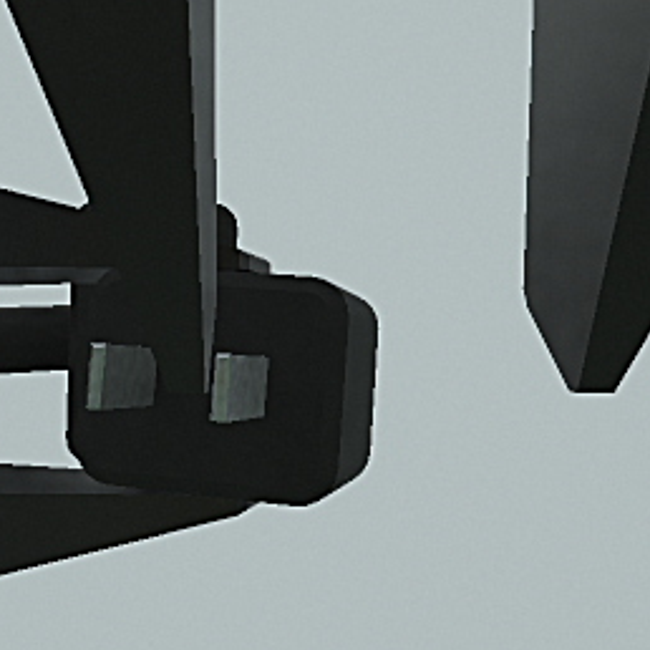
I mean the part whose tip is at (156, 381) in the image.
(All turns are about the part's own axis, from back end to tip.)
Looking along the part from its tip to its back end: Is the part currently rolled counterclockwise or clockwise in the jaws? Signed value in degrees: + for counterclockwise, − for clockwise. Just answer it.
-4
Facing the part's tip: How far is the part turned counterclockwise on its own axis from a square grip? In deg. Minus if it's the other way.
-4
